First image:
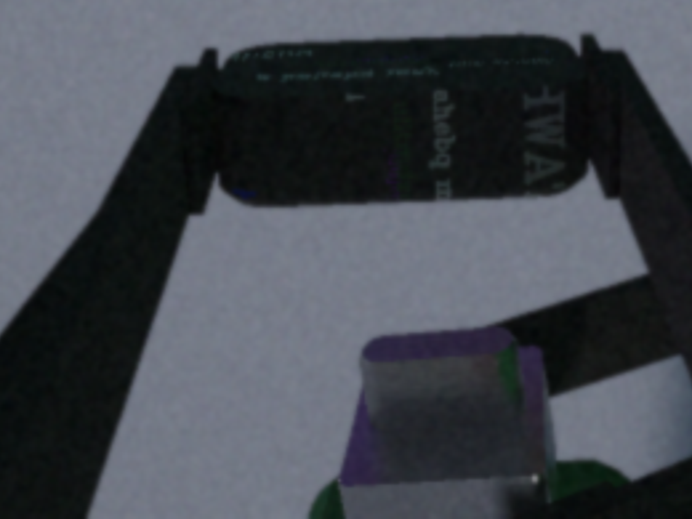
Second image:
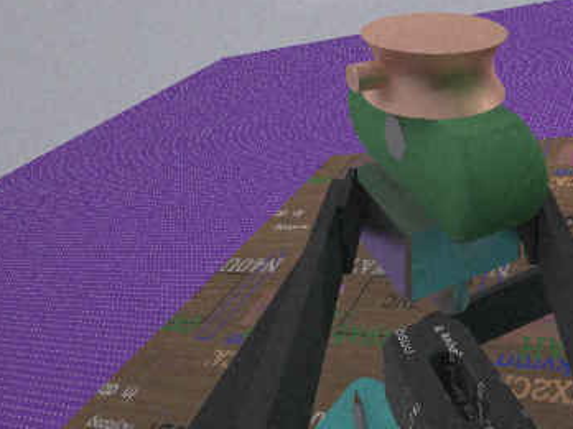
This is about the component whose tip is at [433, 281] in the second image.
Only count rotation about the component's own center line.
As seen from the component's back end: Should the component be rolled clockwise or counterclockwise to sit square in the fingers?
Clockwise
